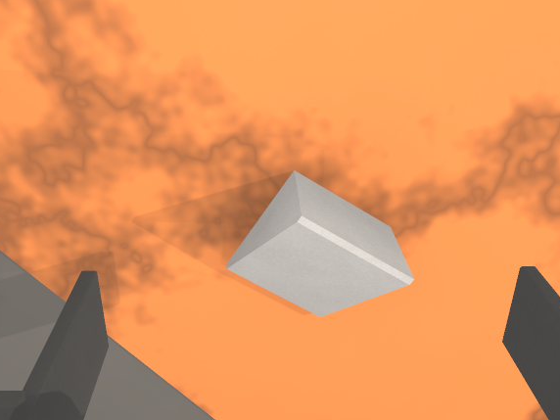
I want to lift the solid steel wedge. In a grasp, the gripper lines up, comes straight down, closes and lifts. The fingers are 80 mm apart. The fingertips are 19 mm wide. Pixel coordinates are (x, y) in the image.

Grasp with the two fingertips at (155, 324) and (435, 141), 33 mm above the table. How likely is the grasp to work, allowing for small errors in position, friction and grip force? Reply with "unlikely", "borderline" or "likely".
unlikely
